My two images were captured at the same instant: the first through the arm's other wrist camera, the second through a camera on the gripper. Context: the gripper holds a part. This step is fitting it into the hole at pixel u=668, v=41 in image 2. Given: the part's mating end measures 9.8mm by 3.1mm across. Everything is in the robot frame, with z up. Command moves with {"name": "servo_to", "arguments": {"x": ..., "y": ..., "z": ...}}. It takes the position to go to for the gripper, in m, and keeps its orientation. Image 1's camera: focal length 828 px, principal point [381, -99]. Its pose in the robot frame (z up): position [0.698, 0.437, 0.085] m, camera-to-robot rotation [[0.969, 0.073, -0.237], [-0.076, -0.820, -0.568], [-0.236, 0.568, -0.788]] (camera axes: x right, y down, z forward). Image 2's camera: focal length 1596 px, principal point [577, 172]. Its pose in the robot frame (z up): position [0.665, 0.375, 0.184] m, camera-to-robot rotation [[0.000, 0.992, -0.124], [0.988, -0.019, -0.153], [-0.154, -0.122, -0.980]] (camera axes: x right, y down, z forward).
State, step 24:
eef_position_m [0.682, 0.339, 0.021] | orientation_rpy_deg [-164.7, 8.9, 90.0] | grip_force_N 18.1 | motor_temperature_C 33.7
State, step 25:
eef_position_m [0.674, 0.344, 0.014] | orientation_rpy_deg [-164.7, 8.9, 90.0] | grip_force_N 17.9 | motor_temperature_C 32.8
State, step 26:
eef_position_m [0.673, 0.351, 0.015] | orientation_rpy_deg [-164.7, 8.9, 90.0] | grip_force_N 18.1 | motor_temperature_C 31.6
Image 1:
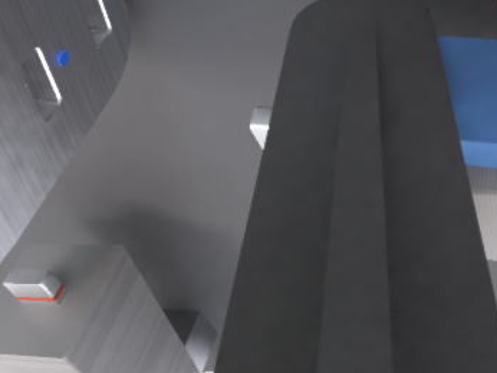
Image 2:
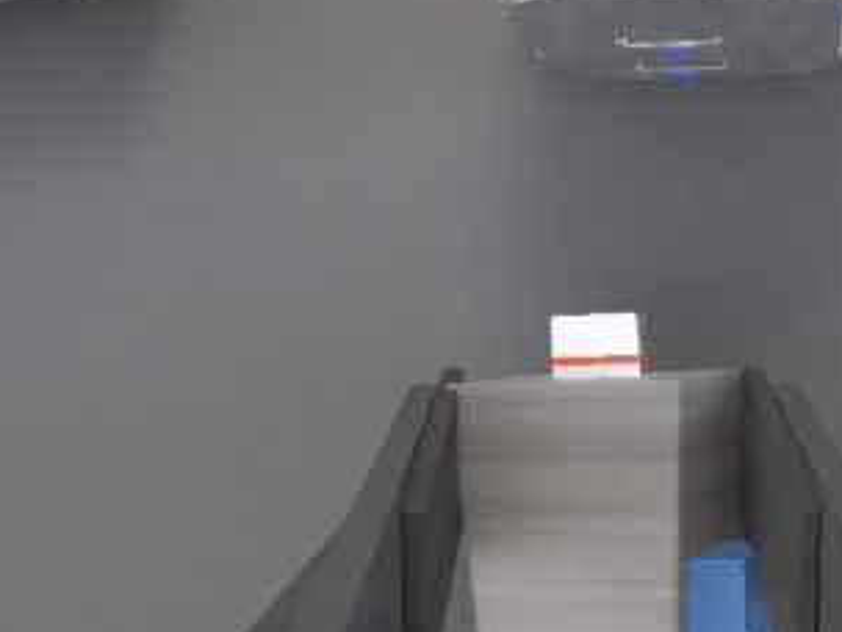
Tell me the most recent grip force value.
18.1 N
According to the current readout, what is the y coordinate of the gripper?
0.351 m
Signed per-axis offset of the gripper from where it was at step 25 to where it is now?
[-0.001, 0.007, 0.001]
